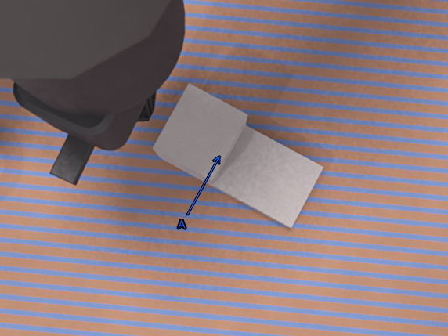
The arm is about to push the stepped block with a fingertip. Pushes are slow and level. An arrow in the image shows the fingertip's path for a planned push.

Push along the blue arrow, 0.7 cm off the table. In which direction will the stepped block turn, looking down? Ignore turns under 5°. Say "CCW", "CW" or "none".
none
